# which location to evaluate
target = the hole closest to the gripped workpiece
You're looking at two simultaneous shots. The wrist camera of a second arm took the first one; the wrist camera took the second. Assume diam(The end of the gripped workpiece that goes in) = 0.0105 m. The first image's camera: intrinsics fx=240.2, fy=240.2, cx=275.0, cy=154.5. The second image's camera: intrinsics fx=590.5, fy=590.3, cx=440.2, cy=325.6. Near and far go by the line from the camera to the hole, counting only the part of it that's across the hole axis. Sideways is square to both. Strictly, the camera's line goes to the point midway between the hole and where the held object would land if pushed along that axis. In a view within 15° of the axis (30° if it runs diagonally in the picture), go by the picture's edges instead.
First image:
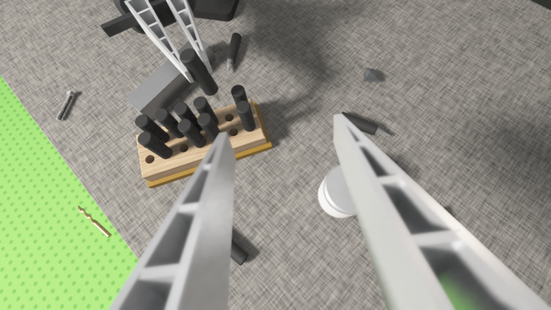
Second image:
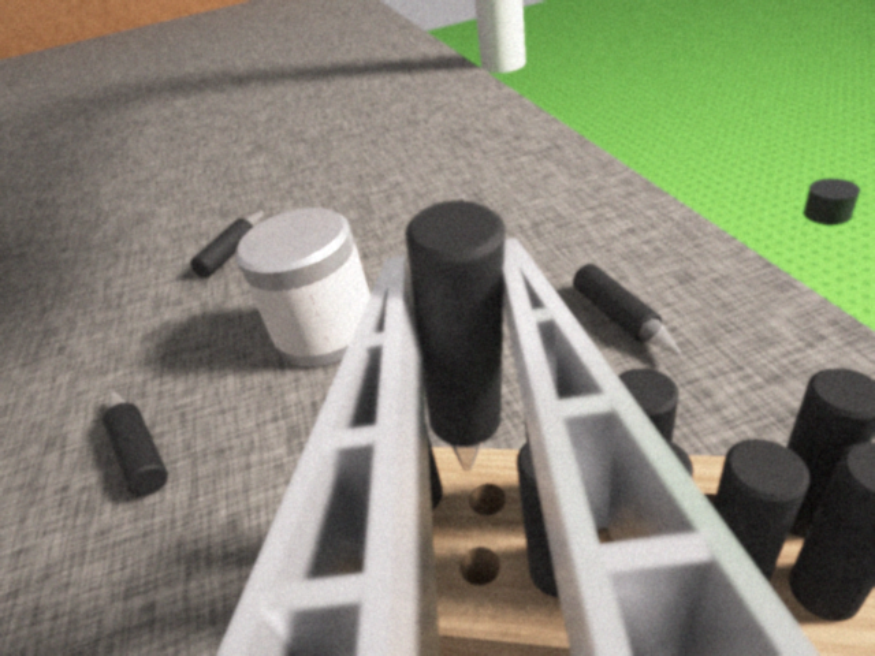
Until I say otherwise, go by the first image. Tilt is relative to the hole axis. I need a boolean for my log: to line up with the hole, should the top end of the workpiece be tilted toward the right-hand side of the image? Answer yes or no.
yes
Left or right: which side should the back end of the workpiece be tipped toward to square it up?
Right
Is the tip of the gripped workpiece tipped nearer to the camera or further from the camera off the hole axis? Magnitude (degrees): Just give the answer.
5.6° nearer
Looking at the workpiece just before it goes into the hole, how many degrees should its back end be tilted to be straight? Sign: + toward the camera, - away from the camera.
+5.6°
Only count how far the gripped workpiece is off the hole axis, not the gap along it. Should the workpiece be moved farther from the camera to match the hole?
Yes
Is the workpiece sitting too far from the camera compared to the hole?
No
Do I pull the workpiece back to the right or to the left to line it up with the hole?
right
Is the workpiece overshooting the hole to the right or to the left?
left
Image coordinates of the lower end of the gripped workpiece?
[219, 100]
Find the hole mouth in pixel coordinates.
[229, 117]
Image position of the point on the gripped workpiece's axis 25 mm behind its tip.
[208, 86]
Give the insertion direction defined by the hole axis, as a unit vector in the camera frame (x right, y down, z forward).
[0.05, 0.33, 0.94]
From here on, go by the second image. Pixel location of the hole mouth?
[479, 565]
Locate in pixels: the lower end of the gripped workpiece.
[467, 467]
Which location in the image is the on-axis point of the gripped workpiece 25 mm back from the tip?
[463, 398]
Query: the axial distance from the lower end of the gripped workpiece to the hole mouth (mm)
41
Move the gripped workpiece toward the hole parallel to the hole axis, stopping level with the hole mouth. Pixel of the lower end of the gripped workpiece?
[486, 561]
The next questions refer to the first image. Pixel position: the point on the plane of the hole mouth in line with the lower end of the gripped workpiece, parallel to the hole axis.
[228, 119]
